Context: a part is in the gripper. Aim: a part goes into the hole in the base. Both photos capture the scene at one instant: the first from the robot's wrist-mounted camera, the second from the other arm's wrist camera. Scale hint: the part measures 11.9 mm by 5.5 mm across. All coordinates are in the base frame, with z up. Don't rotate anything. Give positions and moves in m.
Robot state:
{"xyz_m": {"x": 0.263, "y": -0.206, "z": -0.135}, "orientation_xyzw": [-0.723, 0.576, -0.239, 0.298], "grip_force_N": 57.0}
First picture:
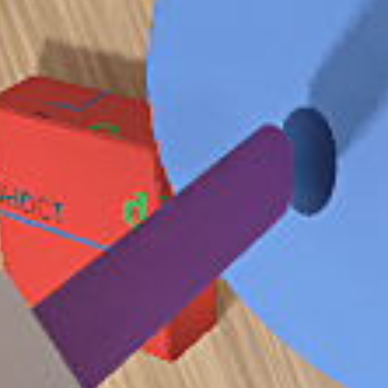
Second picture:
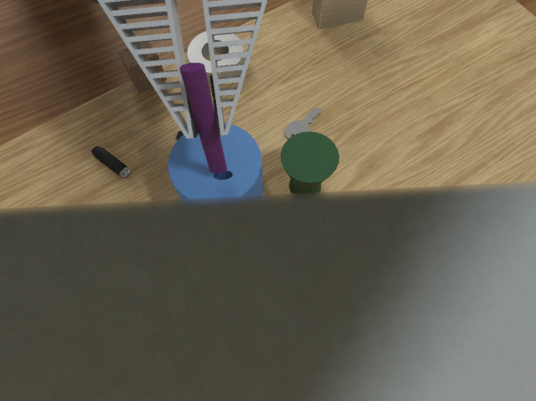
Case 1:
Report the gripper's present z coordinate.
-0.135 m
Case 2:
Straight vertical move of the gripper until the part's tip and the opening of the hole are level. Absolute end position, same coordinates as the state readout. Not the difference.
{"x": 0.263, "y": -0.206, "z": -0.143}
